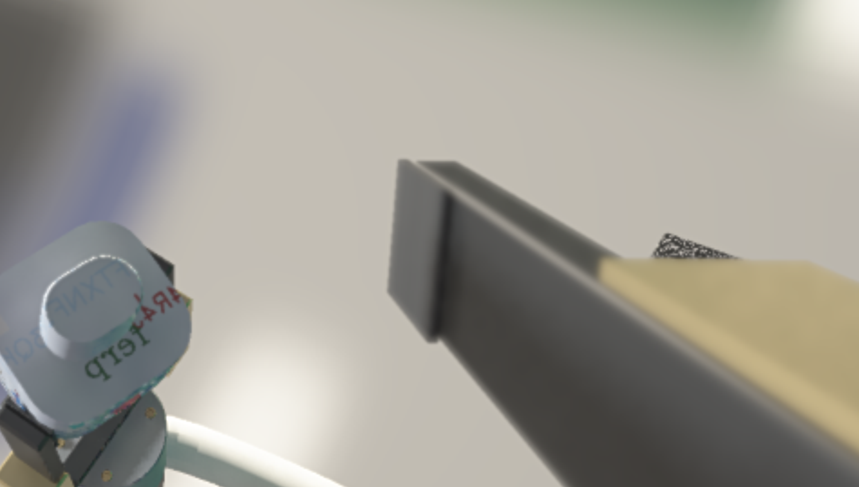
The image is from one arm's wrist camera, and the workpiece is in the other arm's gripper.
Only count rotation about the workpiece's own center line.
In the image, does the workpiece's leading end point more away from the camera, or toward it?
Toward

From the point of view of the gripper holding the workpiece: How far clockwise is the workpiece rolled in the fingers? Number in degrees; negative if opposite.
-20

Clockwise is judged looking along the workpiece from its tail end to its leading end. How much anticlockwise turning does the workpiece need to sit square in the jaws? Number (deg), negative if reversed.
-20
